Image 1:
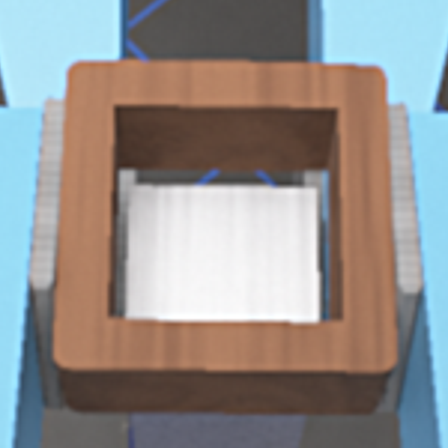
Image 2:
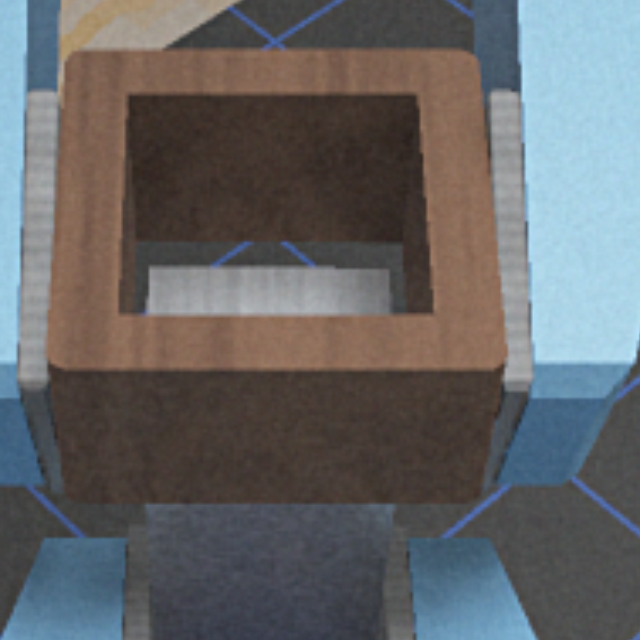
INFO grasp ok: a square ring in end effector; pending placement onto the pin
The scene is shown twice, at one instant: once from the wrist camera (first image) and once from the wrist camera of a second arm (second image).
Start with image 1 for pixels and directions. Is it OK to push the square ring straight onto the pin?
Yes. It's lined up and straight, so push it straight on.
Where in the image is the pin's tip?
(222, 274)
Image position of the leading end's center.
(222, 267)
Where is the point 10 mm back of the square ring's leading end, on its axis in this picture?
(225, 222)
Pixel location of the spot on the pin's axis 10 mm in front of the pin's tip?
(225, 229)
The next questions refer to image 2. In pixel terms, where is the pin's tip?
(270, 360)
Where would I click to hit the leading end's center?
(270, 344)
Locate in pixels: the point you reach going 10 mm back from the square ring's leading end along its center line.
(273, 230)
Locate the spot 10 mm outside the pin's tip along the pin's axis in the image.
(273, 249)
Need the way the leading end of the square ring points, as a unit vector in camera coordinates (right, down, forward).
[-0.01, 0.52, 0.85]
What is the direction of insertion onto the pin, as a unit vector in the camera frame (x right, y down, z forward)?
[-0.01, 0.52, 0.85]
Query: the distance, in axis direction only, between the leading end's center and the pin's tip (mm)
1.6
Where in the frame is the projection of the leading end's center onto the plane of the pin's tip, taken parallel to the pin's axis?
(270, 360)
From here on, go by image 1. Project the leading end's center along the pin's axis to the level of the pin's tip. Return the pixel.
(222, 274)
